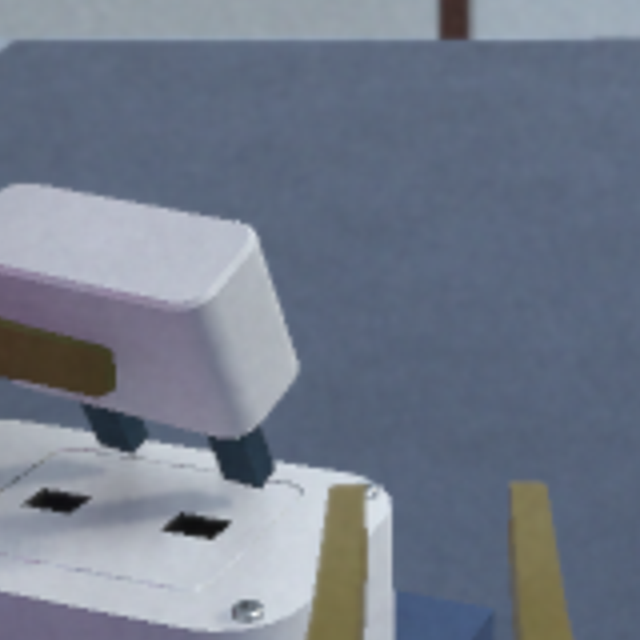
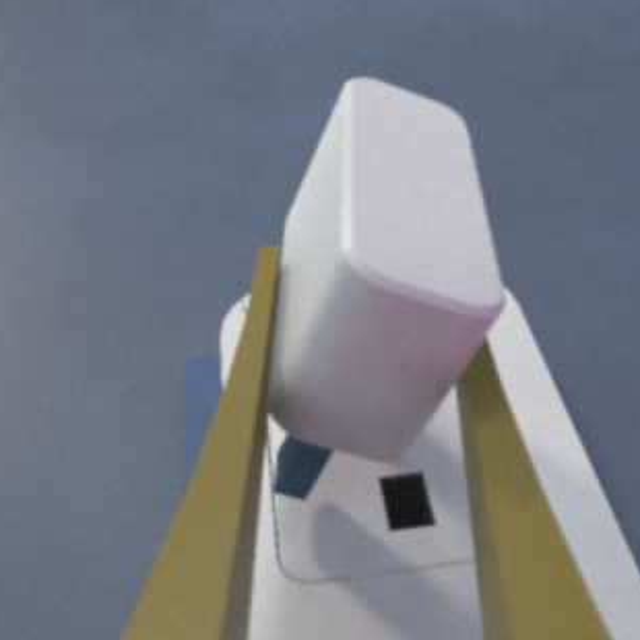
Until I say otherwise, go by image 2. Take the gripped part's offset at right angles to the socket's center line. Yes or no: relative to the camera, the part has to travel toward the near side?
Yes
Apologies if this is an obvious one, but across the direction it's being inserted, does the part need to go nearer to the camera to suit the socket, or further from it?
nearer
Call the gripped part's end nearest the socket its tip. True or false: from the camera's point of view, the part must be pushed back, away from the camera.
False
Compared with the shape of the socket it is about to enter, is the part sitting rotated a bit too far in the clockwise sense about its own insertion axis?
Yes
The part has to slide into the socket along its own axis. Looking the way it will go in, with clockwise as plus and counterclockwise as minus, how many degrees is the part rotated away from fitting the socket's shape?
+8.4°
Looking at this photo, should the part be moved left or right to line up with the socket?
It should be moved right.
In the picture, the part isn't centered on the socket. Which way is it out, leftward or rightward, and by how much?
Leftward, 12.8 mm
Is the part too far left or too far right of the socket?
left
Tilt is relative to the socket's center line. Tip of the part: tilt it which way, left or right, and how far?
22.6° to the right
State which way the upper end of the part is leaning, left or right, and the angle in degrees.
Right, 22.6 degrees
